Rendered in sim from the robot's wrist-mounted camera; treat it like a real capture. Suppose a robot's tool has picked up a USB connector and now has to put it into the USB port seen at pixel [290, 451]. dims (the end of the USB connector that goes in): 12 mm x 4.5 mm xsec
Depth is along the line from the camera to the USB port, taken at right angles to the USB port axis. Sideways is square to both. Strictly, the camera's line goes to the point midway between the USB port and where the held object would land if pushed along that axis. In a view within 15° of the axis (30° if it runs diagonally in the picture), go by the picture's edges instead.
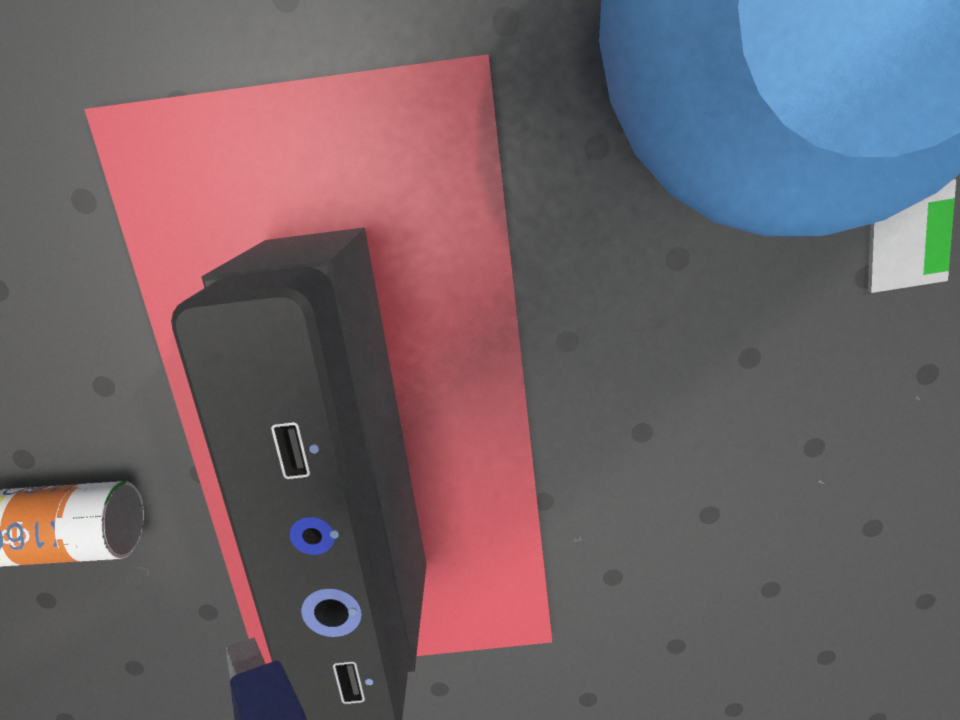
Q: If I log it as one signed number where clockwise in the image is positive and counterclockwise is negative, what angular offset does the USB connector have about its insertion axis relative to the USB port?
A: 7°

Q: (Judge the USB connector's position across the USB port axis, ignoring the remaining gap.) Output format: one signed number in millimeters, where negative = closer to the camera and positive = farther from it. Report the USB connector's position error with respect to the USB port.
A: 13.2

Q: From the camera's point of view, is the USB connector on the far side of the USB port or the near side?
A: The far side

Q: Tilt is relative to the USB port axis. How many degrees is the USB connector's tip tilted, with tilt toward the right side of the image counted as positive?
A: -22°

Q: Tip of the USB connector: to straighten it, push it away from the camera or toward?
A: Toward

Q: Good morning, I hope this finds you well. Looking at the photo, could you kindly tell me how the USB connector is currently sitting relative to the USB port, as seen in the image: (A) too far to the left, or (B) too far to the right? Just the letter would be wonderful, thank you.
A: B
